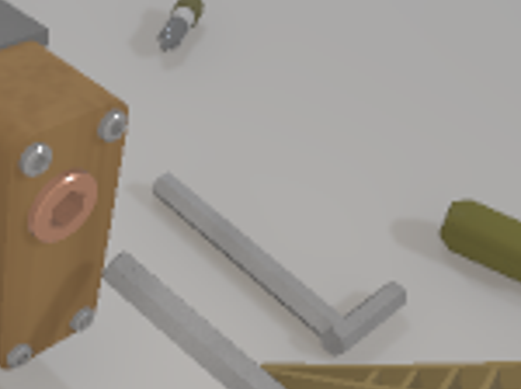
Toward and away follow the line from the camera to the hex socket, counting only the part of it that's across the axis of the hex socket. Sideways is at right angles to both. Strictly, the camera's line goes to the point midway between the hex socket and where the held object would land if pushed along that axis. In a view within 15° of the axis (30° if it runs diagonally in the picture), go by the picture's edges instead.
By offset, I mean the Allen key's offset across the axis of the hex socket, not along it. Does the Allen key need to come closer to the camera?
Yes.
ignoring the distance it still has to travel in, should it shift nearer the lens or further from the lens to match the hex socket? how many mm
nearer the lens, 26 mm
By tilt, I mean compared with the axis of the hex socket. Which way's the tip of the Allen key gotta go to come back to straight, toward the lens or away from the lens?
Away
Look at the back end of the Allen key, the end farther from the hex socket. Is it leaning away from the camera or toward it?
Away
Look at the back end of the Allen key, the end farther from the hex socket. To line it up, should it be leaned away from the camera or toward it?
Toward it
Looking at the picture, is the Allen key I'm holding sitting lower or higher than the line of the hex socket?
lower
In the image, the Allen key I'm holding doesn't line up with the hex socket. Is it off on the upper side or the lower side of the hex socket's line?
lower
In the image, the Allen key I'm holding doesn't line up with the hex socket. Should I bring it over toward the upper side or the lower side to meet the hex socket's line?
upper
